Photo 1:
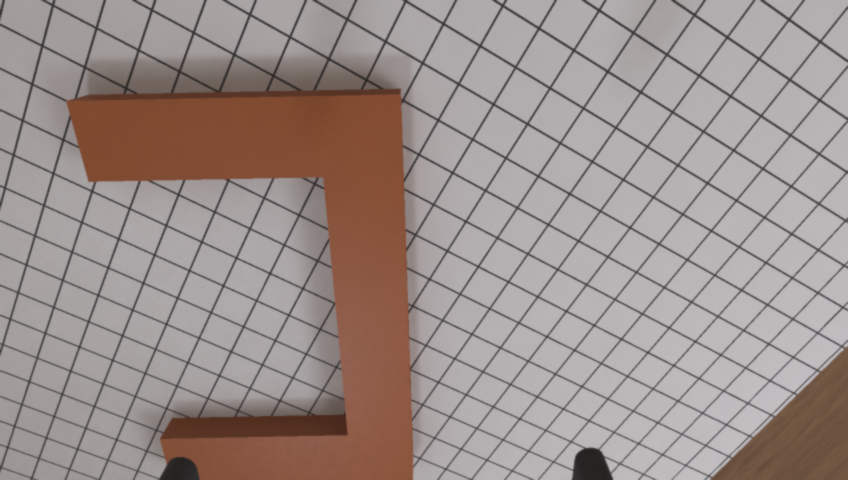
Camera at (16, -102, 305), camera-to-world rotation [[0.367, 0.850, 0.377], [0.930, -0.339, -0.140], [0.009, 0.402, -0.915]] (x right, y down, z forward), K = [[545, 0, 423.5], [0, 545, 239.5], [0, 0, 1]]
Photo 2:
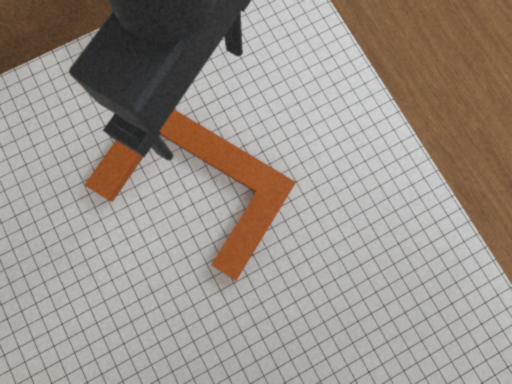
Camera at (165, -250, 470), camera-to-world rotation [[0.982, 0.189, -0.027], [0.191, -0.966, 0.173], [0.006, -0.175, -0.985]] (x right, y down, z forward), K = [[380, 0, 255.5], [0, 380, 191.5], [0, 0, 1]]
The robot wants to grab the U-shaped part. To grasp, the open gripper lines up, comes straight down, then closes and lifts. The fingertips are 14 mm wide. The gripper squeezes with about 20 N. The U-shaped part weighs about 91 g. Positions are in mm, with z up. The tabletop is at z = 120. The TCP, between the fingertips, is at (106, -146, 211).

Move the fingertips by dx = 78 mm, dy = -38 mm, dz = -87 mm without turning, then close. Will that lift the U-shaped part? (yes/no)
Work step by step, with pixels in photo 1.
Open fingertips: (289, 465) and (484, 460)
Their height above the table: 4 mm
Way in: a finger hits the U-shaped part at (275, 467).
Answer: no
